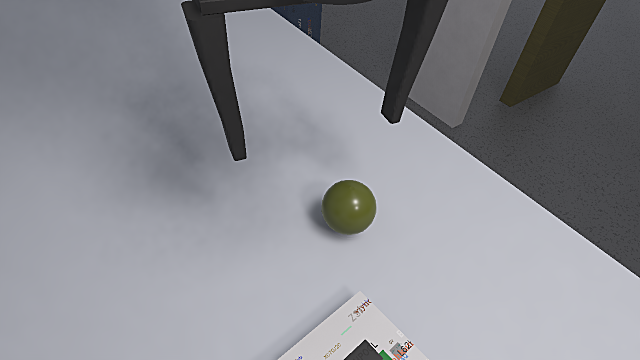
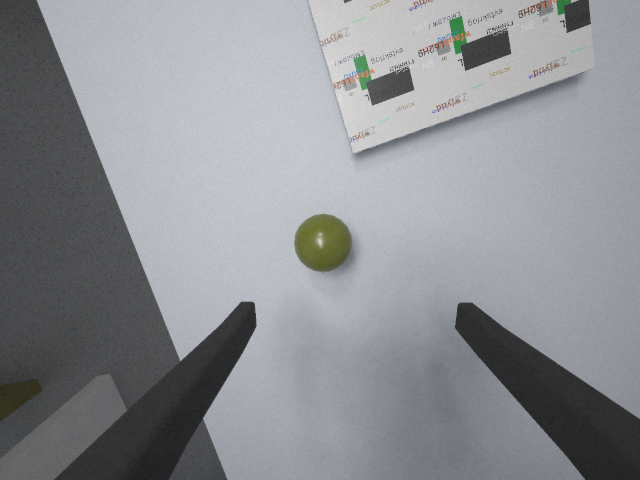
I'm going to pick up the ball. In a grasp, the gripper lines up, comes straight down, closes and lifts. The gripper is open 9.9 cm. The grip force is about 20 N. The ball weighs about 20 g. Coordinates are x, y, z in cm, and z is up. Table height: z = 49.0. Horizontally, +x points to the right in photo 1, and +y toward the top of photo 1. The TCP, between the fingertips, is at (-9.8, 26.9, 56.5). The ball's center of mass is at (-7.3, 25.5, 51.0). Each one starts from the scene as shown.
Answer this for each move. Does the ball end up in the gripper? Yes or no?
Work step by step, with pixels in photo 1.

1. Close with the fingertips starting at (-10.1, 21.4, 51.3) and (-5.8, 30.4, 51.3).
Open fingertips: (309, 250) and (364, 159)
Their height above the table: 2.3 cm
Way in: clear.
The fingers overlap it by 1.7 cm from their tips.
Width at the pads: 3.8 cm
Once gripped, the pads press on it about 10° from head-on.
Weight: about 20 g
Center of mass: (348, 207), 0.8 cm horizontally from the middle of where it's gripped
The pads can hold that.
Answer: Yes

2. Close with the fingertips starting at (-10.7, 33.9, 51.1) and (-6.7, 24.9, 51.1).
Open fingertips: (304, 130) and (358, 212)
Their height above the table: 2.1 cm
Way in: a finger hits the ball at (356, 198).
Answer: No
